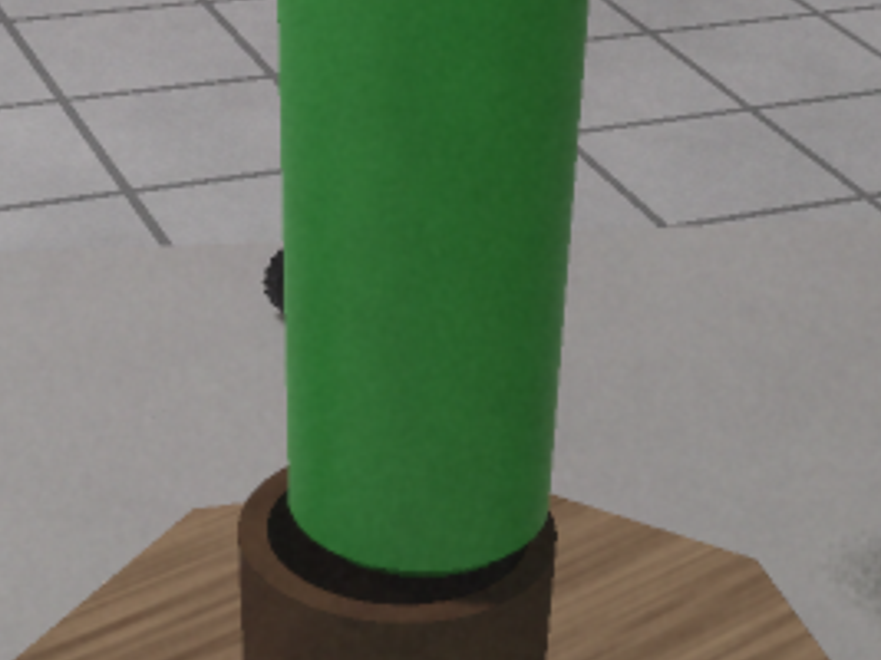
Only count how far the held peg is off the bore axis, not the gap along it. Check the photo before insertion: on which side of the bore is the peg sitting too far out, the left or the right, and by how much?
The right, 2 mm

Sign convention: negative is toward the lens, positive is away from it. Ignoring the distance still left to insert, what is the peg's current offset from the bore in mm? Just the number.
1
